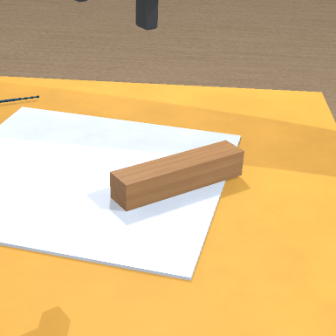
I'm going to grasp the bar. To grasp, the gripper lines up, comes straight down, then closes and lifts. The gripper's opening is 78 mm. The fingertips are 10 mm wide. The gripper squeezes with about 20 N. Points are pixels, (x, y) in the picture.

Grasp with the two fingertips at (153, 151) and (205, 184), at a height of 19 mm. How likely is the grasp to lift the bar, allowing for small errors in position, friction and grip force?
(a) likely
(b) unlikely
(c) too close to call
a
